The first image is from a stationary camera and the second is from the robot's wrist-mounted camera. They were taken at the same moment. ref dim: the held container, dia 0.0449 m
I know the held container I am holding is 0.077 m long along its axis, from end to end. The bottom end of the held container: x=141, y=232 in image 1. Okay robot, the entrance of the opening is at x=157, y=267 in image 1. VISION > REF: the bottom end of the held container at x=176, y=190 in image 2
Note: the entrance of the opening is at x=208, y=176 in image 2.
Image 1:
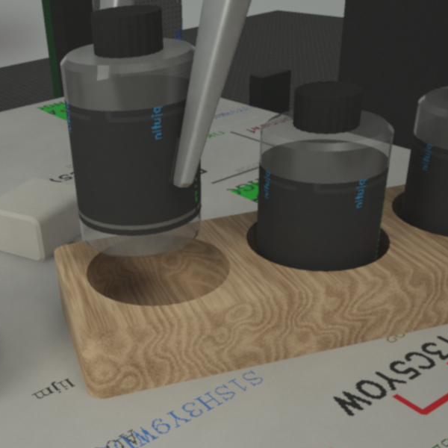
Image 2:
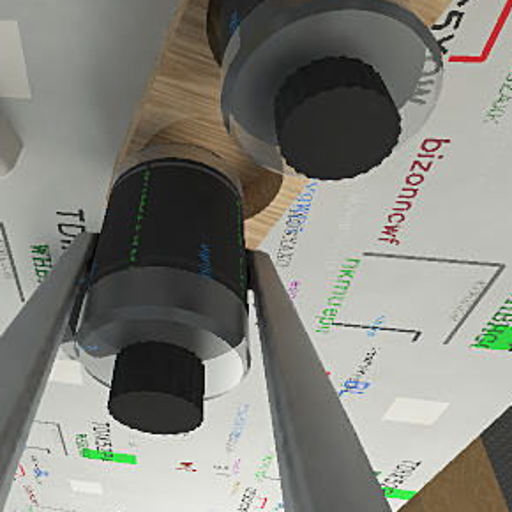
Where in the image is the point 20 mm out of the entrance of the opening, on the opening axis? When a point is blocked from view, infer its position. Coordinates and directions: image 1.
x=154, y=217
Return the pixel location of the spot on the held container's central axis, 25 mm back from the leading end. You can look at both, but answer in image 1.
x=136, y=168
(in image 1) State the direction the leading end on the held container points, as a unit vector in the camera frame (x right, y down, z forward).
[0.08, 0.85, 0.51]
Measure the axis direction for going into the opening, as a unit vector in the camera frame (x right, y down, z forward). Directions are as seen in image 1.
[0.08, 0.85, 0.51]
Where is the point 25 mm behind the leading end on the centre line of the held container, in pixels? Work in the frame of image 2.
x=171, y=244
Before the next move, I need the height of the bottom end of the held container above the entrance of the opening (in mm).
10.0
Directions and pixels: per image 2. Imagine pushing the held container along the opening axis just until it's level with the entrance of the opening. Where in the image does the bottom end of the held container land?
x=178, y=172
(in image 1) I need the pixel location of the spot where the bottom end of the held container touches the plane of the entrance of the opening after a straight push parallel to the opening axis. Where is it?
x=143, y=255
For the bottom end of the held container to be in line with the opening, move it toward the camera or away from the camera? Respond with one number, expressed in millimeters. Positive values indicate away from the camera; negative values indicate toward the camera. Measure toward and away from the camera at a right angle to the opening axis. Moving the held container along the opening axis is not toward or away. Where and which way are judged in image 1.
-9.8
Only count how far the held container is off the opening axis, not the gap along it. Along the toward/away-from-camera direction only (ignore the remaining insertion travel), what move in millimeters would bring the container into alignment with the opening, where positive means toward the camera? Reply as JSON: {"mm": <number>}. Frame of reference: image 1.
{"mm": 9.8}
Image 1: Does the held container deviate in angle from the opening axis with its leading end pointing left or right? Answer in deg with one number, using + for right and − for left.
0
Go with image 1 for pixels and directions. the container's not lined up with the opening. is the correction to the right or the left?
to the right
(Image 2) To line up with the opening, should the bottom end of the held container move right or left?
right
